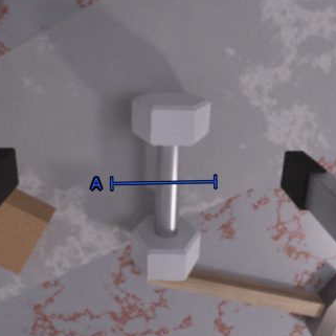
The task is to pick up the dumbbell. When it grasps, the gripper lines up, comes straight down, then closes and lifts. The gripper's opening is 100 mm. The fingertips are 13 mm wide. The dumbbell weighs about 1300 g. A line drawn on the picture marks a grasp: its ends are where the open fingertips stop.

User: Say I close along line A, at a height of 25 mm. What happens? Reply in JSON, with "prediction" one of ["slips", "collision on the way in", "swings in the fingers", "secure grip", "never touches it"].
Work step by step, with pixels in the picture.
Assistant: Open fingertips: (111, 183) and (215, 181)
Way in: clear.
The fingers overlap it by 17 mm from their tips.
Width at the pads: 24 mm
Once gripped, the pads press on it head-on.
Weight: about 1300 g
Center of mass: (167, 184), 0 mm horizontally from the middle of where it's gripped
The pads can hold that.
Answer: {"prediction": "secure grip"}
